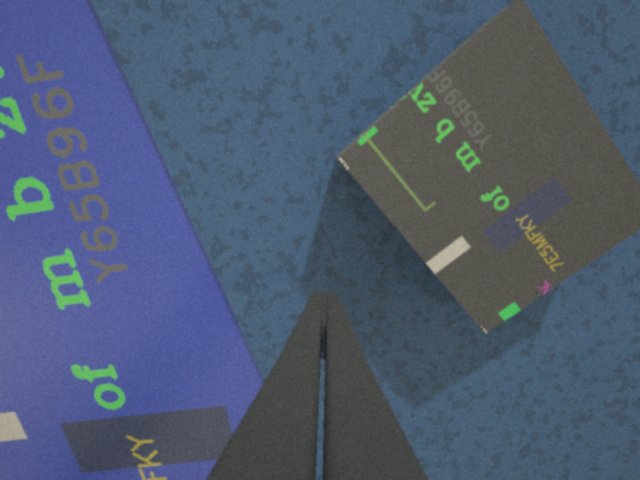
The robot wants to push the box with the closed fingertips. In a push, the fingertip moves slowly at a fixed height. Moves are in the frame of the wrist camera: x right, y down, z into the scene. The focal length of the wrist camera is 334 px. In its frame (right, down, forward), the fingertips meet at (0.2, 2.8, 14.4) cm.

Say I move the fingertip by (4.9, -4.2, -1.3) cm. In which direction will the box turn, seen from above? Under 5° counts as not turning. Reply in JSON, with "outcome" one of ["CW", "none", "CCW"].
{"outcome": "none"}

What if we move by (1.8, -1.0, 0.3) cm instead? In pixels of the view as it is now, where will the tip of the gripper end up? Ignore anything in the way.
(366, 279)

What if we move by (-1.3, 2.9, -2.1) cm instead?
(289, 392)

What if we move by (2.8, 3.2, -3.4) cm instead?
(411, 422)
